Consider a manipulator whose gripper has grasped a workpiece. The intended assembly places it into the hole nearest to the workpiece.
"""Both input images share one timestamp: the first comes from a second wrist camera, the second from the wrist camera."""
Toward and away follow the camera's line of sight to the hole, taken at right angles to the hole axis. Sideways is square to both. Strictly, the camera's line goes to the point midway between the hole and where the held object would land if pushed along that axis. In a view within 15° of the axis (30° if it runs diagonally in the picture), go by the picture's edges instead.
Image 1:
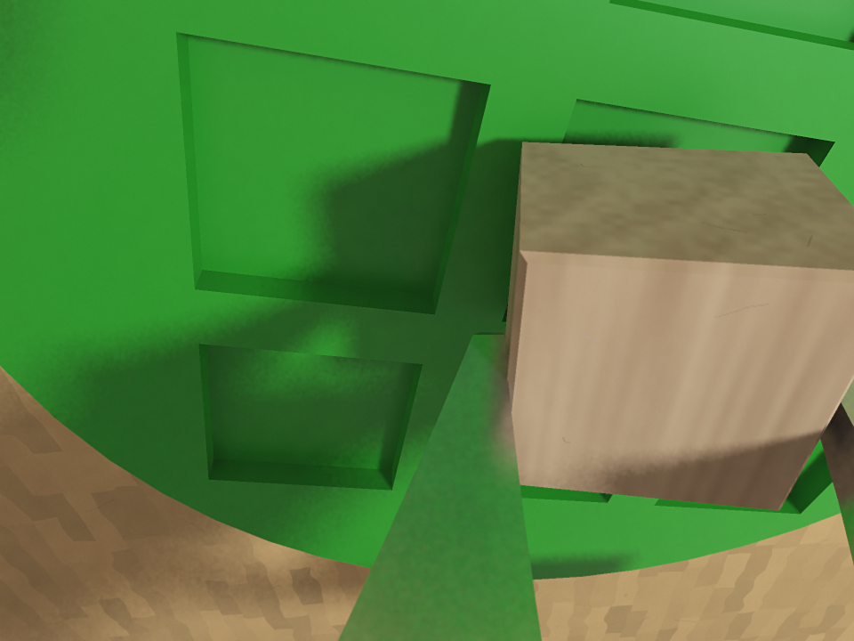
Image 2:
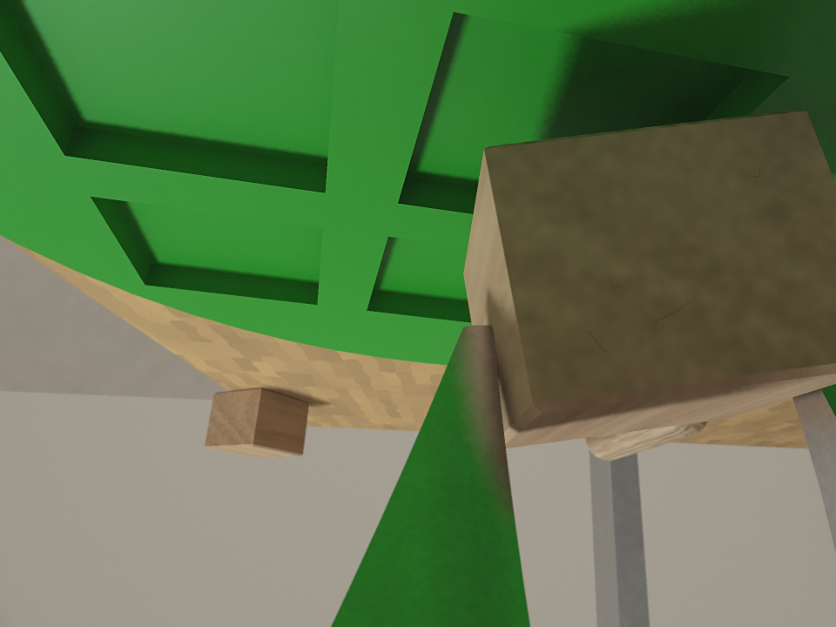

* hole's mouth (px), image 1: (652, 240)
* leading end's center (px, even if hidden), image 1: (633, 261)
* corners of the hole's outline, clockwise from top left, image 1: (576, 98), (835, 141), (708, 343), (501, 321)
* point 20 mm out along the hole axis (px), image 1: (695, 310)
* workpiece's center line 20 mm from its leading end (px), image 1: (651, 335)
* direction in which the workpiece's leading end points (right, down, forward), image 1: [0.13, -0.61, 0.78]
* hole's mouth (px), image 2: (558, 151)
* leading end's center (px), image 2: (599, 203)
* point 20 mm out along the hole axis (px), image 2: (561, 265)
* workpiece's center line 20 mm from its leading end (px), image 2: (630, 324)
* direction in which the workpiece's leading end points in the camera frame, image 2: [-0.13, -0.94, 0.31]
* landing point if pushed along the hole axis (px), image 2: (597, 158)
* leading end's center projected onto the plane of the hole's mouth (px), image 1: (619, 234)
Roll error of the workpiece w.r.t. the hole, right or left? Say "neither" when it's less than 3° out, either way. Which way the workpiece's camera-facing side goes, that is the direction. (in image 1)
left
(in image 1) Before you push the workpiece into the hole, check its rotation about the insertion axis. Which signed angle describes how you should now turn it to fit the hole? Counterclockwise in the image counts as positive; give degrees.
-11°
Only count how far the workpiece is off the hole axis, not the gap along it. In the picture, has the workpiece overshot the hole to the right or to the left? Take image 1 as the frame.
It has overshot to the left.
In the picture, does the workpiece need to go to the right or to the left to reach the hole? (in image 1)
It needs to go to the right.
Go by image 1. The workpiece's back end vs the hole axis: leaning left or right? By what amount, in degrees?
7° left
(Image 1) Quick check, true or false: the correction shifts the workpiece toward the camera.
False
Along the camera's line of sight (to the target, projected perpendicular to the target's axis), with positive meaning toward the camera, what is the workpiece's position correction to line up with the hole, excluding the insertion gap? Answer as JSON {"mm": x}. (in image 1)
{"mm": -4.9}
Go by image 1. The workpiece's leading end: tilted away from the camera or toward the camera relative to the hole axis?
away
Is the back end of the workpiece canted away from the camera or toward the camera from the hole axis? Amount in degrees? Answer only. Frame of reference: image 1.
8° toward
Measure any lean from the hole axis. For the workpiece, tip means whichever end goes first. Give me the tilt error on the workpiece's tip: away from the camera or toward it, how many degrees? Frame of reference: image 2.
Toward the camera, 5°
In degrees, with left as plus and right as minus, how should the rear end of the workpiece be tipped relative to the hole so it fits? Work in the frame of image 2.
+10°
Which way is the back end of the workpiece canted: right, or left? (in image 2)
It's canted right.
